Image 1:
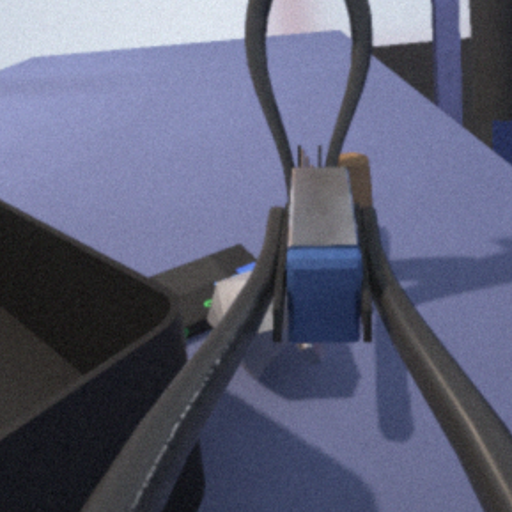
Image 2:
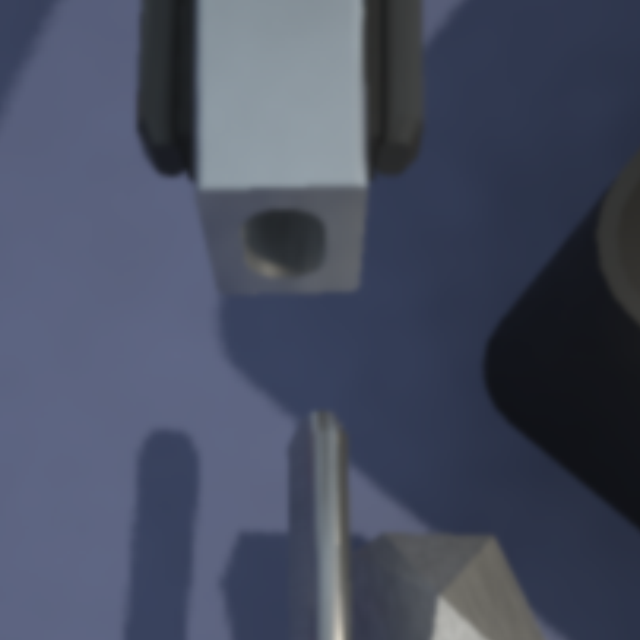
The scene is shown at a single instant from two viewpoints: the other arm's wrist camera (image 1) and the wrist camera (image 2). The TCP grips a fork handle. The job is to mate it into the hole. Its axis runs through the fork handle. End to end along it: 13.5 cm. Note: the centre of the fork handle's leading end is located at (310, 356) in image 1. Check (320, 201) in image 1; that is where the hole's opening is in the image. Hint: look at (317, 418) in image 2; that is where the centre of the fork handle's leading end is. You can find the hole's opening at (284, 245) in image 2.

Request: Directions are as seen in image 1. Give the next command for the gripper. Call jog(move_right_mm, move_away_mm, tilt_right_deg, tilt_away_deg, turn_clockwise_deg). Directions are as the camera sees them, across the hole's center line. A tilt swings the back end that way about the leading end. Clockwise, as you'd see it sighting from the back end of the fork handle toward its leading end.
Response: jog(3.7, -54.8, 0, 0, -28)
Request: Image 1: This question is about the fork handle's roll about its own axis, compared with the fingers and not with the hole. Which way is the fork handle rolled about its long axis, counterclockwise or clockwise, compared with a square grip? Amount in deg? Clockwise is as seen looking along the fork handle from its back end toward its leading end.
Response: clockwise, 28°
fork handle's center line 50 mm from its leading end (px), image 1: (310, 257)
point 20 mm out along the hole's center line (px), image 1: (318, 168)
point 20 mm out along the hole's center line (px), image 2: (286, 439)
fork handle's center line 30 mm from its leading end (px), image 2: (319, 608)
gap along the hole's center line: 0 mm
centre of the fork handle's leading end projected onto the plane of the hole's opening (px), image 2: (316, 417)
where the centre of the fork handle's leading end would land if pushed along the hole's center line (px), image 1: (310, 356)
